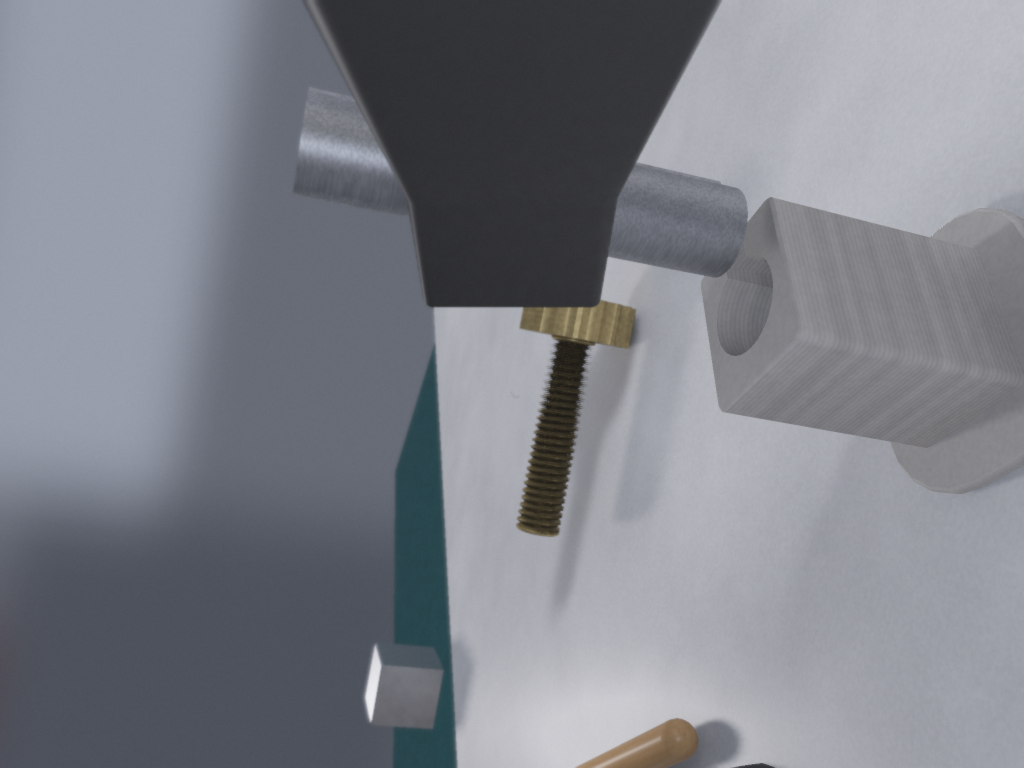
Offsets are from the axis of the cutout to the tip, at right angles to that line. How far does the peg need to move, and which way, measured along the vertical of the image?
7.9 mm toward the bottom

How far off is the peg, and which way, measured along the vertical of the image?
7.9 mm toward the top

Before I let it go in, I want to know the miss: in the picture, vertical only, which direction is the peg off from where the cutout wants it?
Up

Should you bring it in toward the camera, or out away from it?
In toward the camera

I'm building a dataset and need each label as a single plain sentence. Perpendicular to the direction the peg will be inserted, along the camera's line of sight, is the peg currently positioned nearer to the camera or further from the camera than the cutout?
It is positioned further from the camera.
